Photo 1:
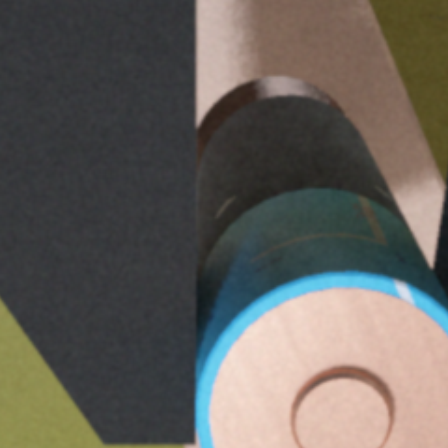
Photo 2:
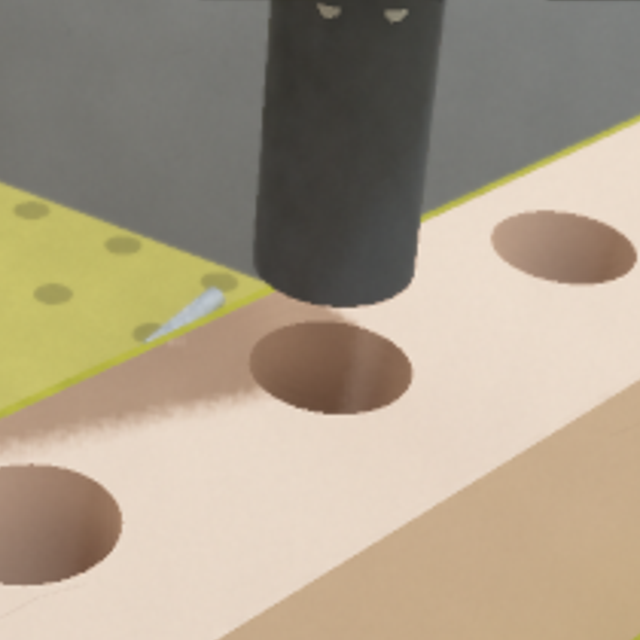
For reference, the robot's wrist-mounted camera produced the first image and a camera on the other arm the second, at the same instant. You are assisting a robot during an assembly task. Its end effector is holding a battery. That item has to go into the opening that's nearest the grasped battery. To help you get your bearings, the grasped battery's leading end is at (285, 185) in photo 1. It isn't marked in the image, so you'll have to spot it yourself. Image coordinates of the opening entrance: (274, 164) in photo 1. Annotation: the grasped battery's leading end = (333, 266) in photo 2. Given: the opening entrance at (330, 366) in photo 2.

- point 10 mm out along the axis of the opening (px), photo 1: (278, 184)
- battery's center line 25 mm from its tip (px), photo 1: (300, 248)
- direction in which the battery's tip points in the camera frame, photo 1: [0.02, -0.44, 0.90]
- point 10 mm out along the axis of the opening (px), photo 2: (337, 292)
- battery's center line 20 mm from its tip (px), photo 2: (348, 106)
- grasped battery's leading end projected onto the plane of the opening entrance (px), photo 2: (324, 364)
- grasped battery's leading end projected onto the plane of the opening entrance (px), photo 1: (278, 158)
